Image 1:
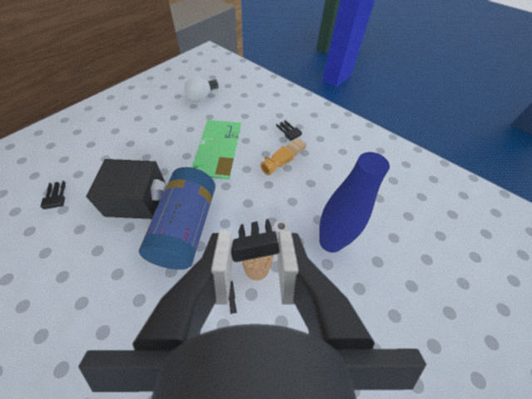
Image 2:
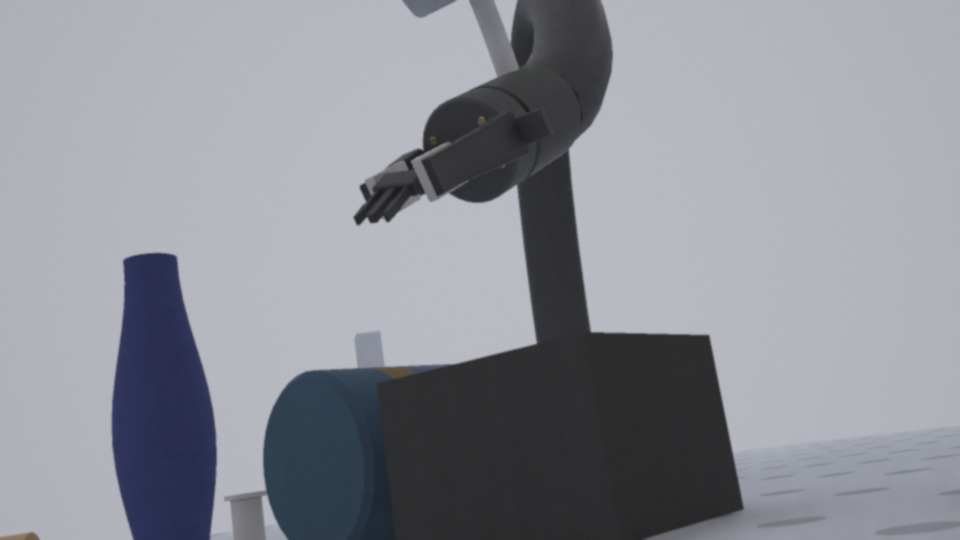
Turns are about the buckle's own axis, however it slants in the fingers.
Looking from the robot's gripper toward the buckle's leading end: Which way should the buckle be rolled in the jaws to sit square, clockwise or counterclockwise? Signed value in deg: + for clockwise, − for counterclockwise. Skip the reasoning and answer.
12.5

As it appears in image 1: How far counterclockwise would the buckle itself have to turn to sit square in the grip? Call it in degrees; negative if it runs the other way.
-12.5

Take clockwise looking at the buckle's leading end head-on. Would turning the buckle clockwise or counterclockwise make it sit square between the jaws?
counterclockwise
